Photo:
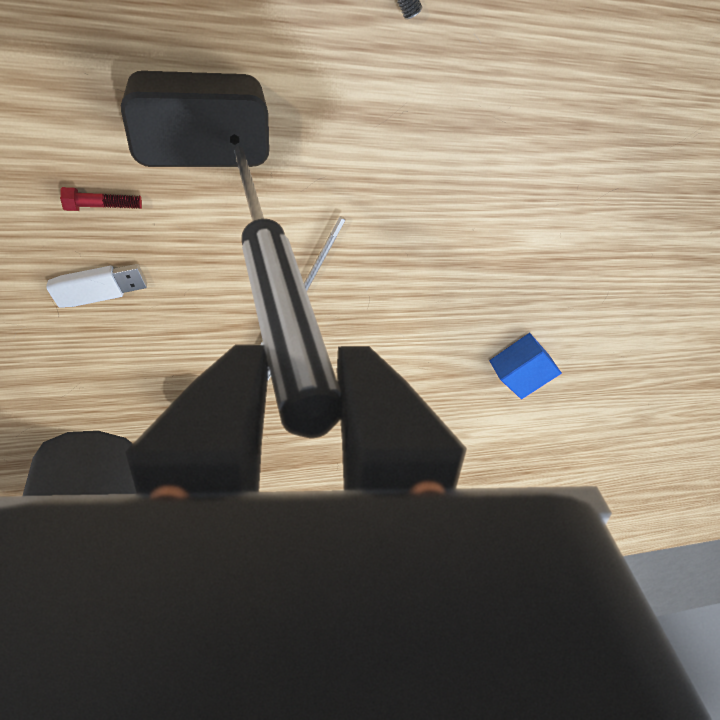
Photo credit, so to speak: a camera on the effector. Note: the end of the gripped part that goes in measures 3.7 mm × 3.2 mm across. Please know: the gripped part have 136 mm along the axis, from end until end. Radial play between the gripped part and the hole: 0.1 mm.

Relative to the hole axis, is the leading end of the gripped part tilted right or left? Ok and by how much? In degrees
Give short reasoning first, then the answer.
Leading end at (238, 150)
50 mm back along its center line: (257, 215)
If it were straight, that would be at (247, 216)
The difference has a component of 9.2 px right
At about 3.27 px/mm, that's 9.2 / 3.27 = 2.8 mm
Its rear end leans asin(2.8 / 50) = 3° that way, so its leading end points left
Answer: Left, 3°
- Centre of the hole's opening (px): (234, 139)
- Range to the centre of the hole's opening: 22.1 cm
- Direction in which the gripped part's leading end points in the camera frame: [-0.27, -0.68, 0.68]
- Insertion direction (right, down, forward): [-0.22, -0.69, 0.69]
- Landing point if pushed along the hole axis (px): (237, 143)
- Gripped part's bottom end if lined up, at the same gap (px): (235, 146)
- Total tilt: 3°
